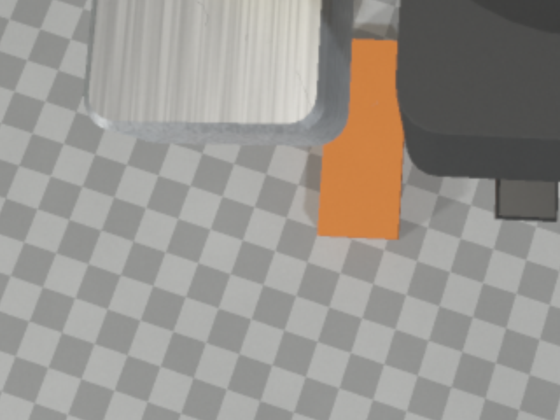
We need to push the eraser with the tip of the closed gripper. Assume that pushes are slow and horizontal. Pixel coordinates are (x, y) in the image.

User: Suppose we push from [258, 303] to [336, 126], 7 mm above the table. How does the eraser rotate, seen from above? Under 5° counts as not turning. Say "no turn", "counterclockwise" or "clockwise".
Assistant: no turn
